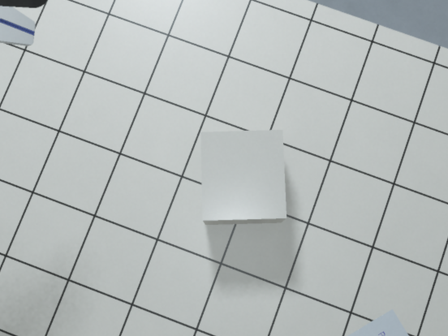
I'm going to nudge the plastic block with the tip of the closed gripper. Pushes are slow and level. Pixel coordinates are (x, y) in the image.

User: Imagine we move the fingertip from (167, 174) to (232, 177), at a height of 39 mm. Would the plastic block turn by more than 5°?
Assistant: No.
